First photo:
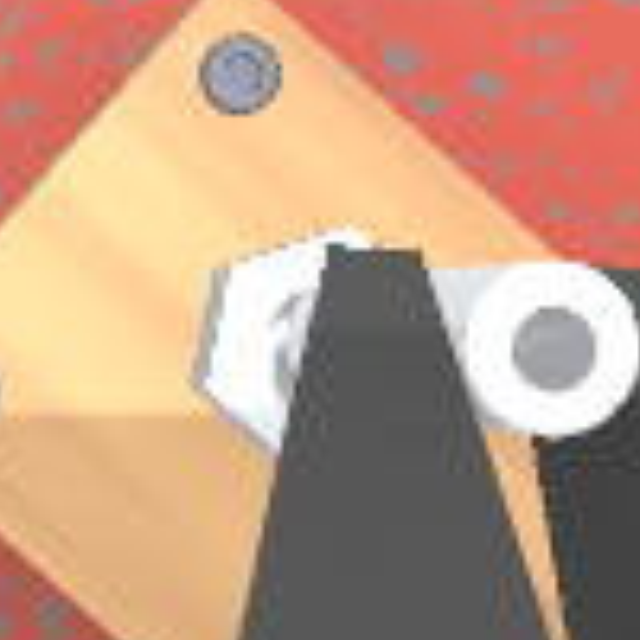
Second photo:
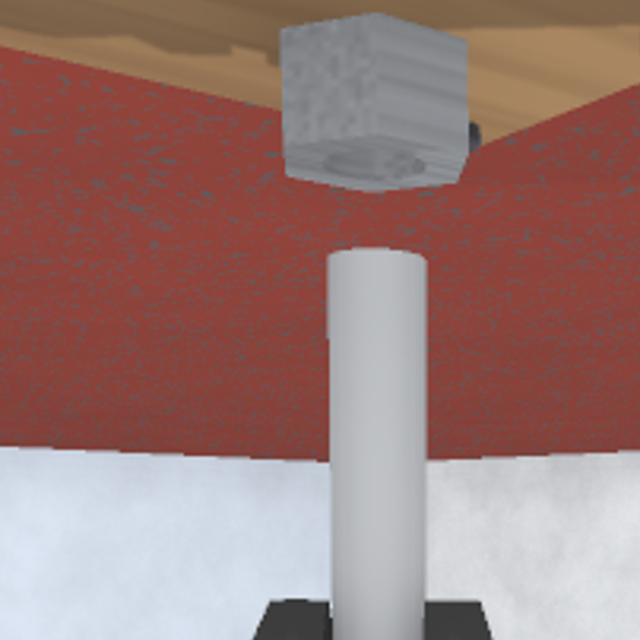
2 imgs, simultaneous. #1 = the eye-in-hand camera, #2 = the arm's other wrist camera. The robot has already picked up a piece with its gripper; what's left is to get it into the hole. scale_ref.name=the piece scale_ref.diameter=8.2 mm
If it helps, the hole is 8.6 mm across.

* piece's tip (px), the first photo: (348, 339)
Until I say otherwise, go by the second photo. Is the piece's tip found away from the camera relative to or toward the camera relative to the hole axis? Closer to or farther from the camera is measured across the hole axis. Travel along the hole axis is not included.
away
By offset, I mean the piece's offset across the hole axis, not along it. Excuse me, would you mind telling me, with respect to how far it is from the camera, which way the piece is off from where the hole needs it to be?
Too far from the camera
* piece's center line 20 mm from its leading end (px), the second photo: (378, 499)
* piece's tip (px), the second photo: (376, 259)
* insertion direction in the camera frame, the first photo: [-0.01, -0.01, 1.00]
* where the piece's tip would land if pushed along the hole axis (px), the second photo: (375, 168)
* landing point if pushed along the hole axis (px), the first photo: (326, 338)
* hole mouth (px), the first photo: (325, 349)
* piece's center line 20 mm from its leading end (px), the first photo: (421, 343)
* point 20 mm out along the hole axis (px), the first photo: (389, 354)
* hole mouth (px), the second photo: (374, 165)
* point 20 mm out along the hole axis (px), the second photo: (378, 412)
